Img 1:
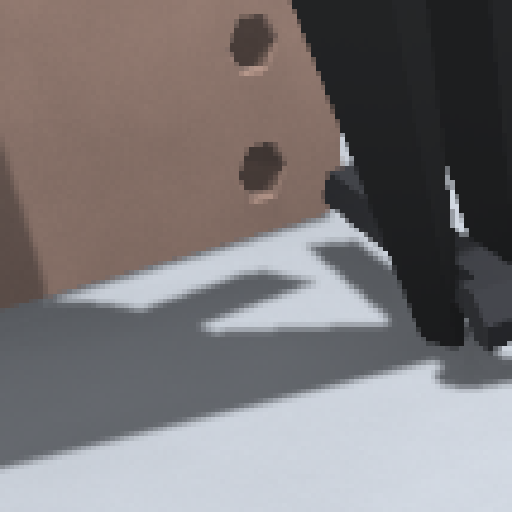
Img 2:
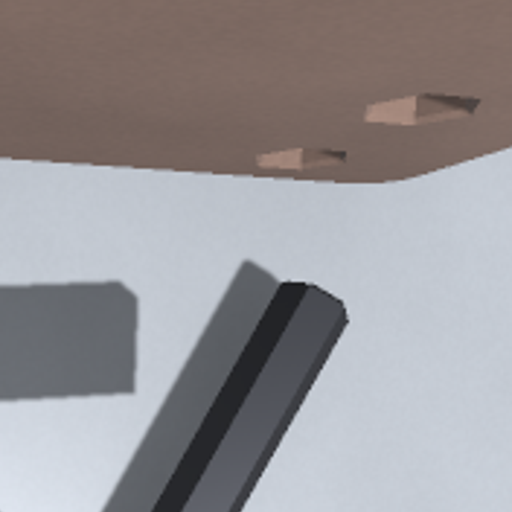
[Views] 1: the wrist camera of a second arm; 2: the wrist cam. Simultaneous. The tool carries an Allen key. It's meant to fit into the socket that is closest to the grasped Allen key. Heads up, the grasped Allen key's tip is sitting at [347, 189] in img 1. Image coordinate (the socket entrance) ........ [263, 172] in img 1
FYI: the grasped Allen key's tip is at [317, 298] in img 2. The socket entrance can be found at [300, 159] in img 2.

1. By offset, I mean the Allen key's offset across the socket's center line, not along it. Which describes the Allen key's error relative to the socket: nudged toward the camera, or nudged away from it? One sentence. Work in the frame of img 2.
It's nudged away from the camera.
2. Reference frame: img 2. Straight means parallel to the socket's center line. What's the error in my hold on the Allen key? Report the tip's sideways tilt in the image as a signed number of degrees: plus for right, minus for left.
25.2°
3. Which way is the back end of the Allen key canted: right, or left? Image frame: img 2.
It's canted left.
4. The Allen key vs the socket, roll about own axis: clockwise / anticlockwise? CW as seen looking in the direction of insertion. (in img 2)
Anticlockwise
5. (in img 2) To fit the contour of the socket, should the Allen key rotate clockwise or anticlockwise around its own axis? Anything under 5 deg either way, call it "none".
Clockwise
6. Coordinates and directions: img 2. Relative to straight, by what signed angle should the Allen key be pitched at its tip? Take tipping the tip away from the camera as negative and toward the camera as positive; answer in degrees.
+15.4°
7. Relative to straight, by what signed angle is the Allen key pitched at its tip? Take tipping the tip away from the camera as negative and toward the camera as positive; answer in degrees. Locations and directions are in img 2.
-15.4°
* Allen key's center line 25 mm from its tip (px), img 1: [394, 223]
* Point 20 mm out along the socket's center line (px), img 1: [349, 185]
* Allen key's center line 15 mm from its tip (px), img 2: [254, 408]
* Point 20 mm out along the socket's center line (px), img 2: [291, 337]
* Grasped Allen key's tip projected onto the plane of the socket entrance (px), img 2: [324, 165]
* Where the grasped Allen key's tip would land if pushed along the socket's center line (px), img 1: [282, 178]
